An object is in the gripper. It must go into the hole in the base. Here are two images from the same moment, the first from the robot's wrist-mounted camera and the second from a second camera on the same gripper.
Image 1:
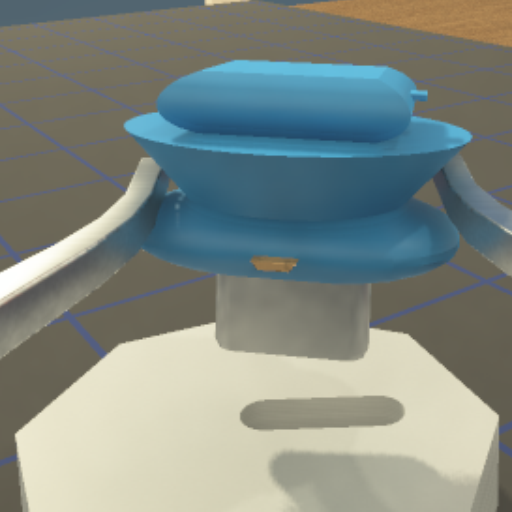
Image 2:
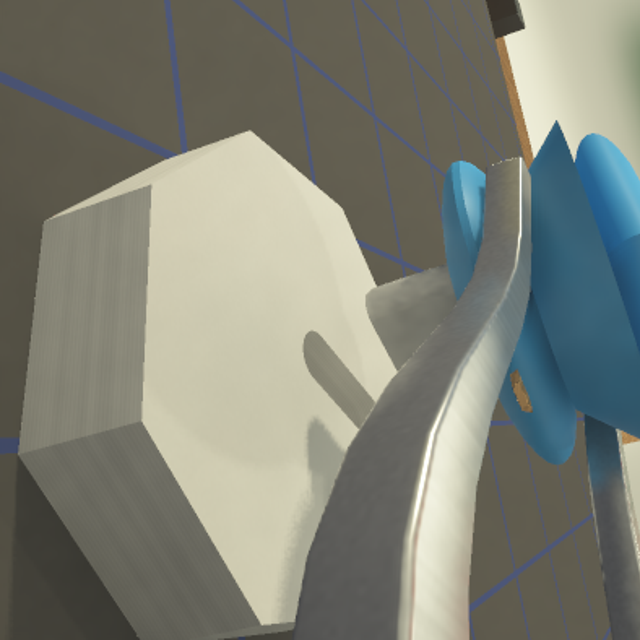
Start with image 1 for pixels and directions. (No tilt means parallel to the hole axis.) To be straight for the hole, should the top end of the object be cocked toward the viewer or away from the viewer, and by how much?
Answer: Toward the viewer, 7°

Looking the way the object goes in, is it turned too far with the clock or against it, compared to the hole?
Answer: With it

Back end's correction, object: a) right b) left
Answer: b

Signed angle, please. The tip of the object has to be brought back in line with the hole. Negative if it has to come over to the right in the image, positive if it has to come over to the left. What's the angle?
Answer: -3°

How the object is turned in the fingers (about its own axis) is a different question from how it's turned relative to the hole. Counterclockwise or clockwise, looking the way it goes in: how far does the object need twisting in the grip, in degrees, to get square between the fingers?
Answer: counterclockwise, 9 degrees

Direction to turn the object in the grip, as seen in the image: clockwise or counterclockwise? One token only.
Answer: counterclockwise

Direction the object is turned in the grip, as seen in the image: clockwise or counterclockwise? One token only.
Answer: clockwise

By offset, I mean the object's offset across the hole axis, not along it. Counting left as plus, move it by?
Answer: -5.1 mm

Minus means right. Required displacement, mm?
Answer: -5.1 mm
